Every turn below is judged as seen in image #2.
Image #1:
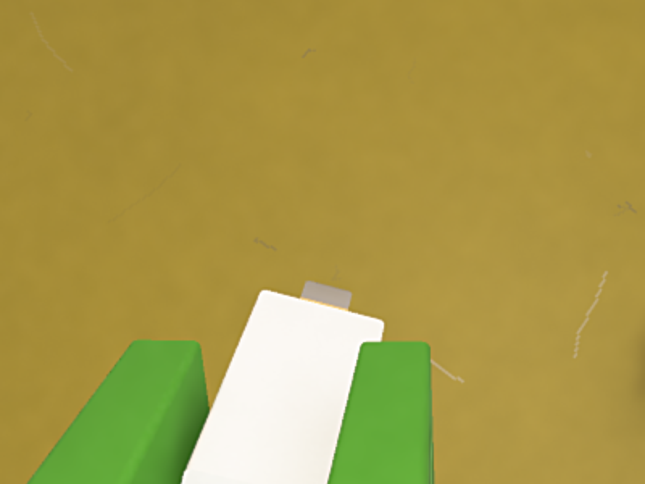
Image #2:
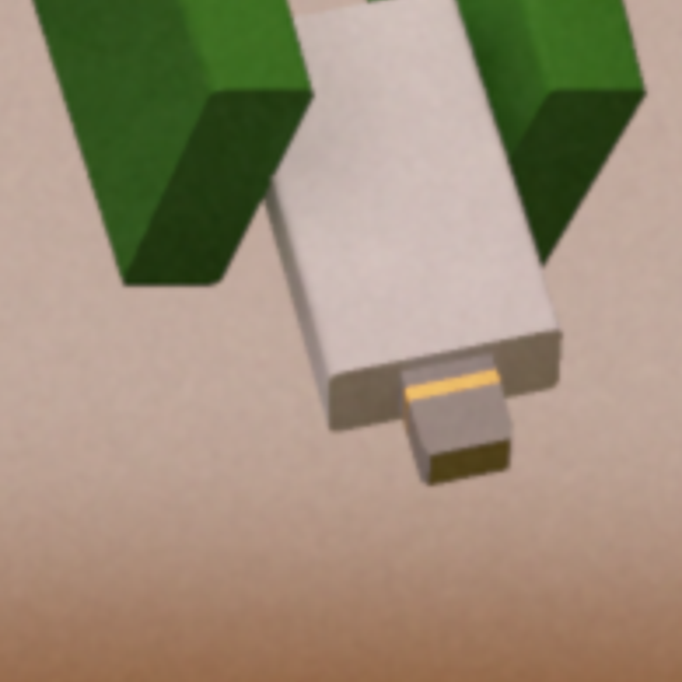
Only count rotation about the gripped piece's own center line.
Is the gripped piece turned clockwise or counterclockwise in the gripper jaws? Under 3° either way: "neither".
counterclockwise

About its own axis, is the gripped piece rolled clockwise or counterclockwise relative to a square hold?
counterclockwise

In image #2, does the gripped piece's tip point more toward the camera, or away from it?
toward
